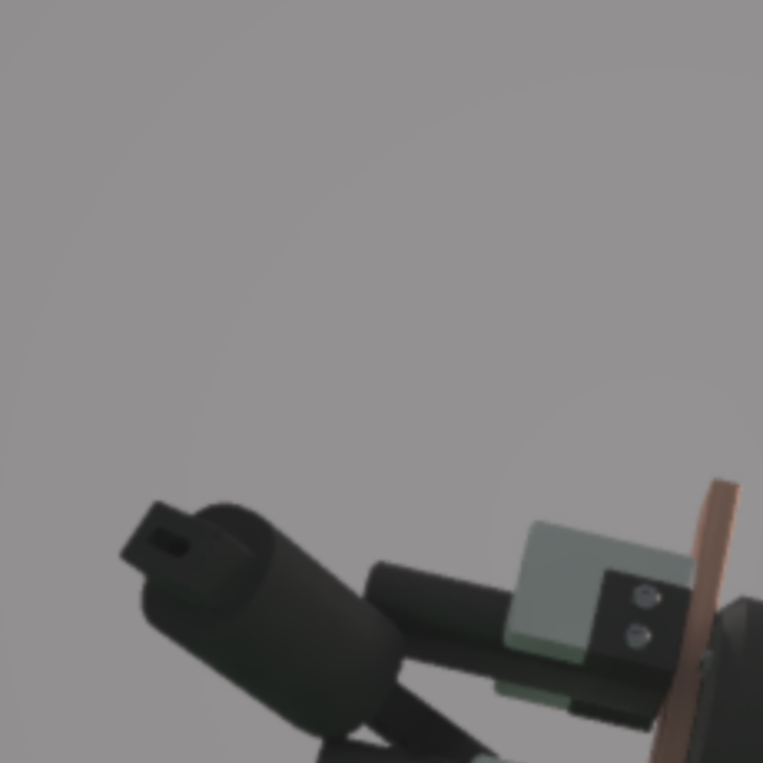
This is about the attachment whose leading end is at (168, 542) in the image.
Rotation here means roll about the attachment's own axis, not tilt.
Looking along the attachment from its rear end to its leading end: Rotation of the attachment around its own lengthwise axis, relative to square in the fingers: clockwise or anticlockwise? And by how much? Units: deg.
22 deg anticlockwise
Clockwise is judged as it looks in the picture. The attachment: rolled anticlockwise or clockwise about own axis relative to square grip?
clockwise
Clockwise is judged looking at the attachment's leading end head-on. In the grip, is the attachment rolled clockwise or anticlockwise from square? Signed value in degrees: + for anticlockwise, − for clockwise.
-22
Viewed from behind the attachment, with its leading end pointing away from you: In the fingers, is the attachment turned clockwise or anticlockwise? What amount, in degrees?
22 deg anticlockwise
